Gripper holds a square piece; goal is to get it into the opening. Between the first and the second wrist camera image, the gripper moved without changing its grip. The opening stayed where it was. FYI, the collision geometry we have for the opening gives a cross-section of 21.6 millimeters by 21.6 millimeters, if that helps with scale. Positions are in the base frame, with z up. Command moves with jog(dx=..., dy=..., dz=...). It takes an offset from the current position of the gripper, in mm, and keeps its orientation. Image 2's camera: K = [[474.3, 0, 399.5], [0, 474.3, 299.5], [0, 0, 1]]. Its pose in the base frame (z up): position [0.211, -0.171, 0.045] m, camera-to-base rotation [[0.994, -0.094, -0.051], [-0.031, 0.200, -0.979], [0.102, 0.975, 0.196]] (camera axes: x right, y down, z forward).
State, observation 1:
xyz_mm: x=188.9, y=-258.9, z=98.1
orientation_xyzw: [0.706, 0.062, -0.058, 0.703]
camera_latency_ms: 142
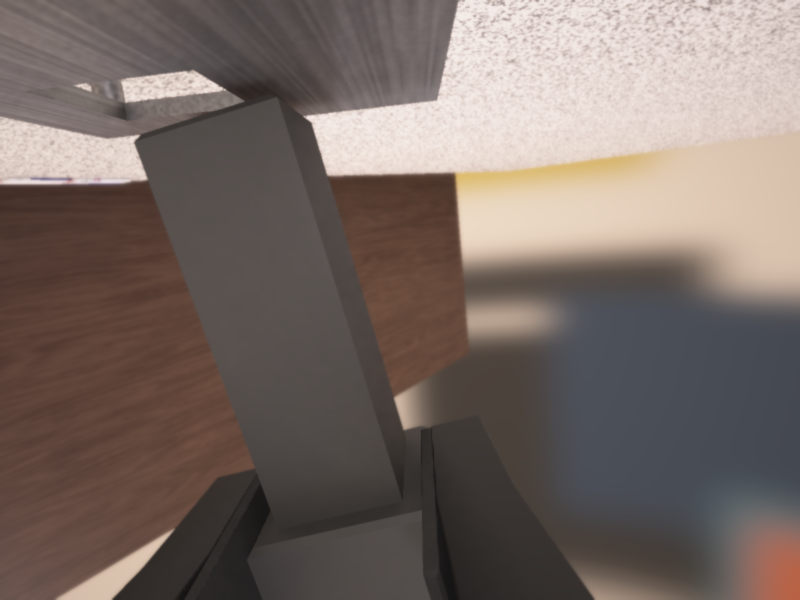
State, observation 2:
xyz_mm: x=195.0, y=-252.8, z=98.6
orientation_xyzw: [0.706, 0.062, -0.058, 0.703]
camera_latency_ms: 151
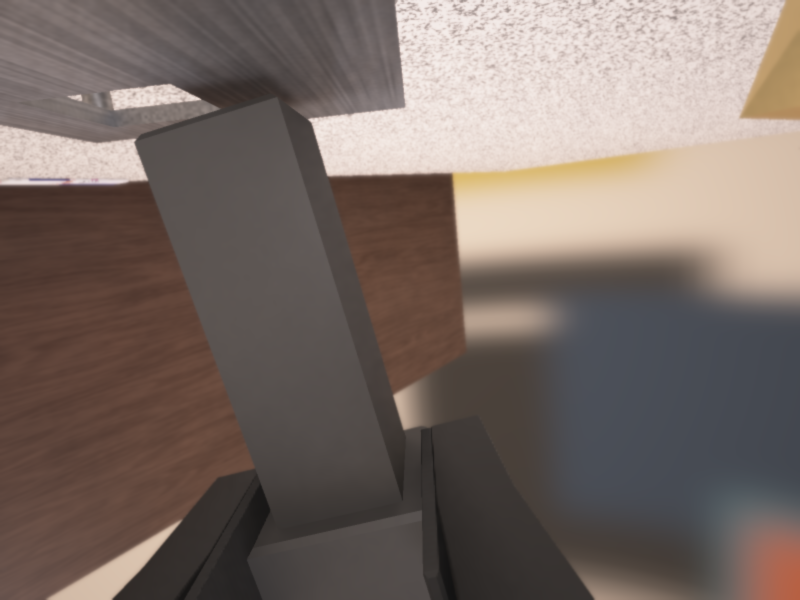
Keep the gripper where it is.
jog(dx=0.0, dy=0.0, dz=0.0)
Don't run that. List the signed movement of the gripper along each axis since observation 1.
x=6.1, y=6.1, z=0.5
